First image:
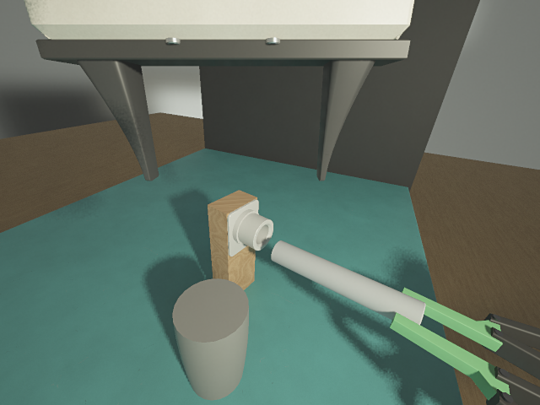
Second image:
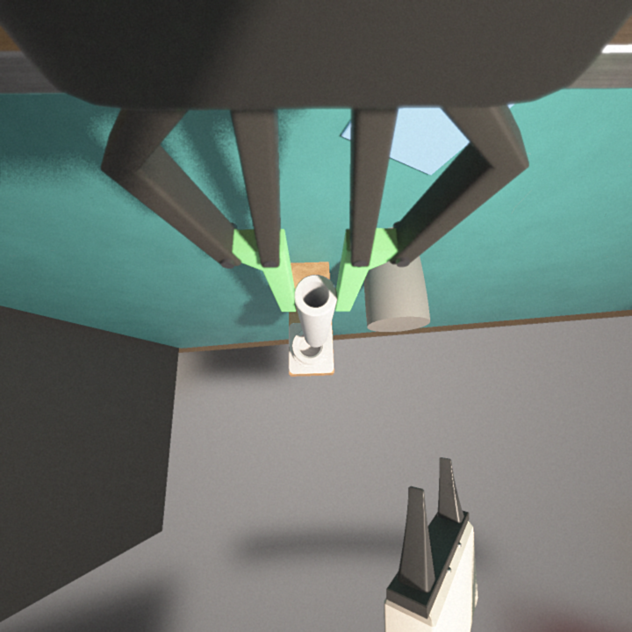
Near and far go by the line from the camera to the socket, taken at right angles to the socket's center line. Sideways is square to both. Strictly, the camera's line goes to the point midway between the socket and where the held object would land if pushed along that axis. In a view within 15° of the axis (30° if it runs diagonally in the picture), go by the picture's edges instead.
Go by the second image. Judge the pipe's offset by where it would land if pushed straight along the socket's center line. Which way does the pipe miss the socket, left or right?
right
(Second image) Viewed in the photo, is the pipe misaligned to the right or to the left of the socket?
Right
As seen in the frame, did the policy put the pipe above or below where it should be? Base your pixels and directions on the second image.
Above
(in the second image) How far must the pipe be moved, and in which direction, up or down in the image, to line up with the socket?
5.1 mm down
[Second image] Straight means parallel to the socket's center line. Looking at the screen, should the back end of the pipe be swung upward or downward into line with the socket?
upward
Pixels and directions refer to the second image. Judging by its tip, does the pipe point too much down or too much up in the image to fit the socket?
up
